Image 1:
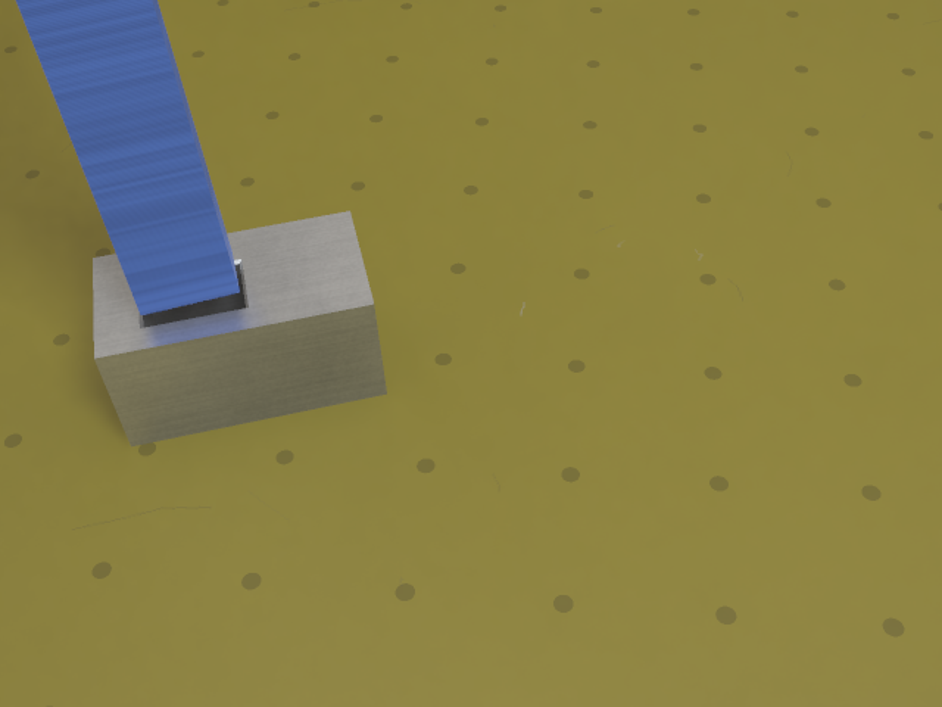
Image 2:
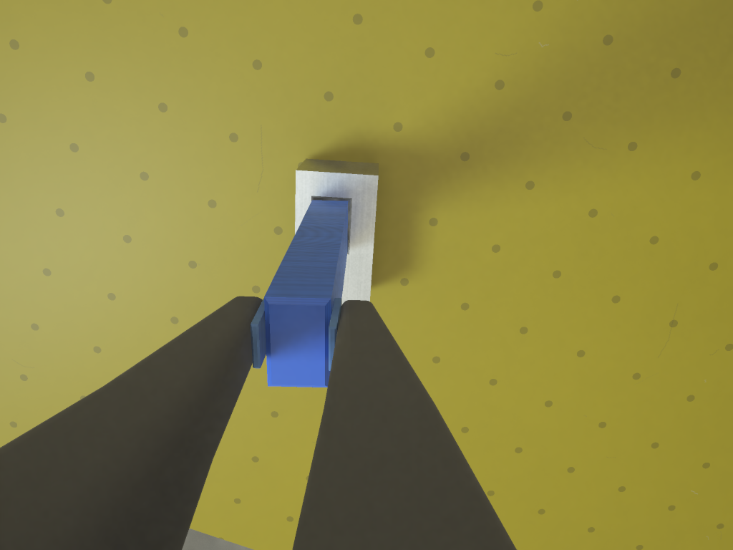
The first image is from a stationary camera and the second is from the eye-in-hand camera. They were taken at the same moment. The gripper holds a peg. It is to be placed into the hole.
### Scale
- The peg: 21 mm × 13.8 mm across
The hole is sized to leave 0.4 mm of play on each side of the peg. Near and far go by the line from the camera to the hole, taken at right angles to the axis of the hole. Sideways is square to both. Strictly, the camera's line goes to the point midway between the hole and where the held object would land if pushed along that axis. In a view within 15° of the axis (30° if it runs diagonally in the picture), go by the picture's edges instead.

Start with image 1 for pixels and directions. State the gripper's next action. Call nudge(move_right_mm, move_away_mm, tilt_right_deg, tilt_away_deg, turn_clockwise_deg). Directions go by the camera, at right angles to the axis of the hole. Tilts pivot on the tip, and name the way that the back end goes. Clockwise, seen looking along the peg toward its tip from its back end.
nudge(0.3, 0.0, 1, -2, 2)
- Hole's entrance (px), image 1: (192,292)
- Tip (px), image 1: (188,286)
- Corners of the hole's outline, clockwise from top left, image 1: (140,279), (238,261), (245,306), (142,325)
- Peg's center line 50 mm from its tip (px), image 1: (119,86)
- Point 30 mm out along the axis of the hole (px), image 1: (158,183)
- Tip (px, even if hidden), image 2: (330,226)
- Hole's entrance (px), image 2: (330,225)
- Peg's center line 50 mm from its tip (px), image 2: (319,266)
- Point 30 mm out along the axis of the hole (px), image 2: (322,249)
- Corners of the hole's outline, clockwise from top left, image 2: (313,197), (350,200), (347,252), (311,250)
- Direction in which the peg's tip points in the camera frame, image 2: [0.00, -0.33, 0.94]
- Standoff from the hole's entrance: 1.9 mm
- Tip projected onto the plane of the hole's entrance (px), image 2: (330,225)
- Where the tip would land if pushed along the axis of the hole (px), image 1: (190,293)
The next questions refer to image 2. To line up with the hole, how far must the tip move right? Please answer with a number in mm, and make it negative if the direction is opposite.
0.1
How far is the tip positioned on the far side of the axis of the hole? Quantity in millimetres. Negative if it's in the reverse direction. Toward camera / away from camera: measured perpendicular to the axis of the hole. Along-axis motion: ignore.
-0.2
